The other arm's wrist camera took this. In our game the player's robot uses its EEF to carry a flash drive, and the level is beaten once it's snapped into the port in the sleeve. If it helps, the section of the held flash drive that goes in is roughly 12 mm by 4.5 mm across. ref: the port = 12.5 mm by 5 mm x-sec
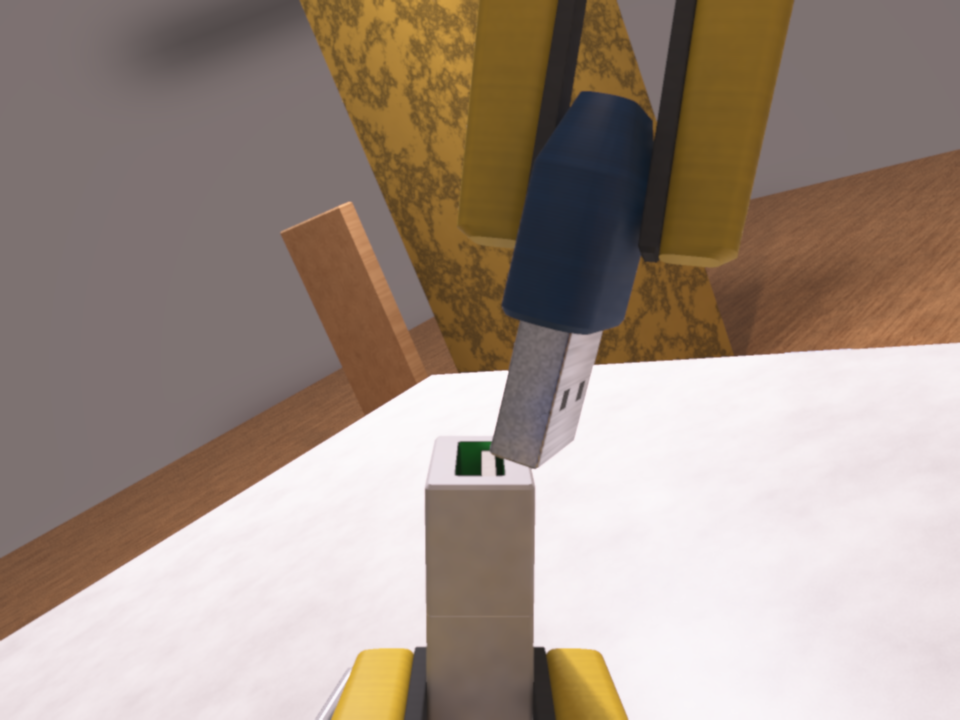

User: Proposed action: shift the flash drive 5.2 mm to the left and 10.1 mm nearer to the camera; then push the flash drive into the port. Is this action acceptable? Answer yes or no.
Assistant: No. That move goes the wrong way. Swing the flash drive's back end 13° to the left, pivoting on its leading end. Twist it 22° anticlockwise, as seen from its back end. Shift the flash drive 5.2 mm to the left and 10.1 mm further from the camera. Then guide it straight in.
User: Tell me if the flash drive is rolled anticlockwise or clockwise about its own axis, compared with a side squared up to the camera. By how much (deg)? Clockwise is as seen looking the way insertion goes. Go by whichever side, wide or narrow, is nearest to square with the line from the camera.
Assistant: 14° clockwise
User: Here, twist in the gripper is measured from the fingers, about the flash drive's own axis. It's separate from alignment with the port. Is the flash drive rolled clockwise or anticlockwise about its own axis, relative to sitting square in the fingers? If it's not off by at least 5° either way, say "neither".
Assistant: neither
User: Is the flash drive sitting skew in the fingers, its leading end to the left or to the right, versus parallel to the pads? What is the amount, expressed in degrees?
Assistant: 8° left
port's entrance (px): [479, 457]
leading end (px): [534, 447]
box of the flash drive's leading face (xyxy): [487, 428, 574, 471]
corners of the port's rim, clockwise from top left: [457, 441], [502, 441], [505, 476], [454, 476]
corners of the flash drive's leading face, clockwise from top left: [487, 454], [531, 428], [574, 442], [537, 471]
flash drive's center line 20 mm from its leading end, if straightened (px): [536, 222]
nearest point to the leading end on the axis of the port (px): [479, 419]
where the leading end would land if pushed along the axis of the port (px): [533, 490]
